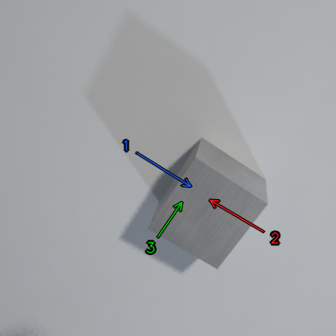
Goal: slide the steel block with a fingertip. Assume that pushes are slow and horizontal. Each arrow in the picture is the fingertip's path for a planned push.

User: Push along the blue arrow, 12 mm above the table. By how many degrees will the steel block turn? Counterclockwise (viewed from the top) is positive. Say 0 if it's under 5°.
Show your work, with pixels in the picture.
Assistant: The push goes from (136, 152) to (190, 186).
In the picture, it goes mostly right.
The center of mass is at (209, 202). Projected to the push's height, it's at (210, 198).
The push's line passes through the center of mass.
Pushing right, through the center of mass, slides it with almost no turn.
Answer: 0
